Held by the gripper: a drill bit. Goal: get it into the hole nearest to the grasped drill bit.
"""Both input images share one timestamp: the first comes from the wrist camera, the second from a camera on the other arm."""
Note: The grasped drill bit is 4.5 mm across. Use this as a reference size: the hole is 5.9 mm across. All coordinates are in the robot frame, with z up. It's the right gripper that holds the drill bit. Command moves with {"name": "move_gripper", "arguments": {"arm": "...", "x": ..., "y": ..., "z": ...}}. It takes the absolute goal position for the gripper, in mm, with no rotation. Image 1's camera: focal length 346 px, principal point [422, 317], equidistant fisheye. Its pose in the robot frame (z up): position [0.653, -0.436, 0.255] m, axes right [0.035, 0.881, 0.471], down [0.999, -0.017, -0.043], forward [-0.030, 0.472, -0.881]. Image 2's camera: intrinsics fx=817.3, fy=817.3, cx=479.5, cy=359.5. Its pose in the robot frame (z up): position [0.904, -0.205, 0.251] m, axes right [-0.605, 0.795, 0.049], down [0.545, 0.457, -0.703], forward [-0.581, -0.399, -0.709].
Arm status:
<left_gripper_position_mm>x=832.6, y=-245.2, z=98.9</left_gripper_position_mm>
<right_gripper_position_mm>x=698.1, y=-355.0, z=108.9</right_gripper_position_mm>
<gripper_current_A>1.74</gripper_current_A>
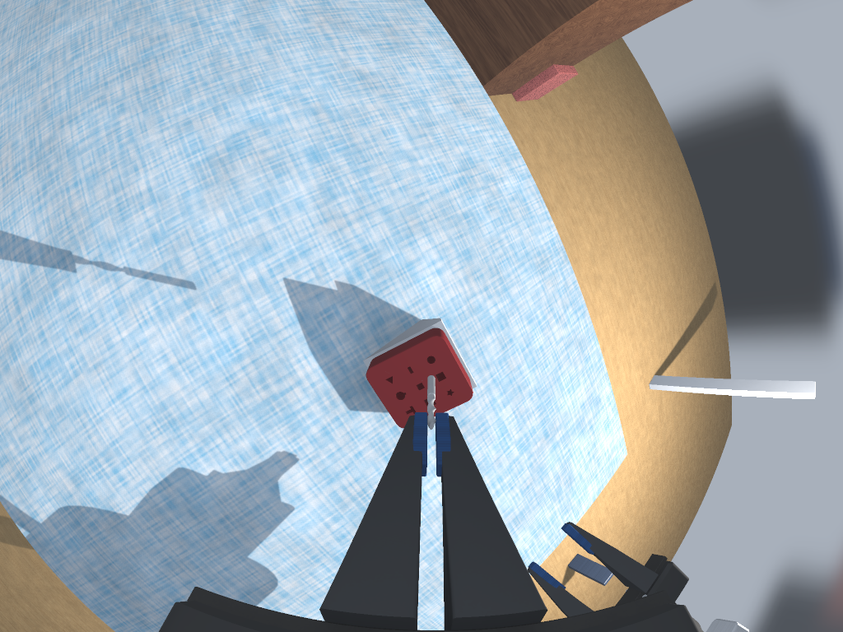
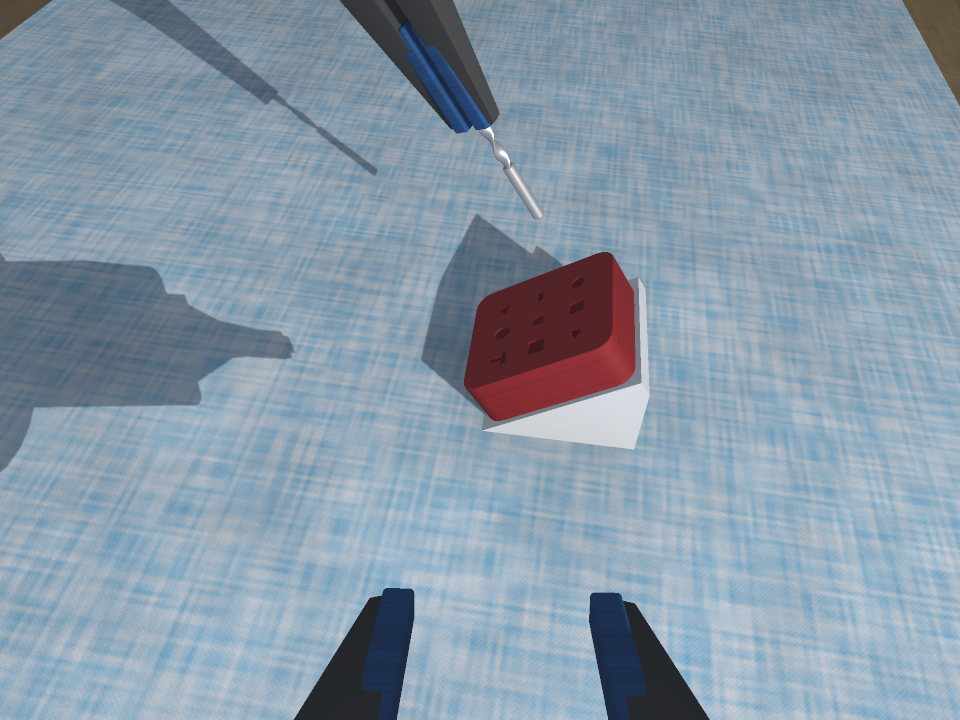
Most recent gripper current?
1.74 A

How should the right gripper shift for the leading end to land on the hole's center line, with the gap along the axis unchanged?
{"name": "move_gripper", "arguments": {"arm": "right", "x": 699.4, "y": -354.8, "z": 108.6}}
